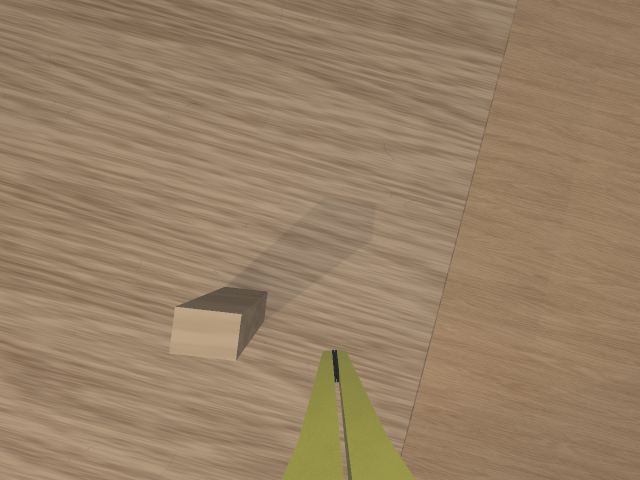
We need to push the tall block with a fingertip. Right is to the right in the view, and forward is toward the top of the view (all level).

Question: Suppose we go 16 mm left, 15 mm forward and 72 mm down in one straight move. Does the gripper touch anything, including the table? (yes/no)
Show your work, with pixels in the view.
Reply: Path of the gripper's tip: (334, 354) to (306, 305)
Height above the table: 136 mm to 64 mm
Nothing is in the way.
Answer: no
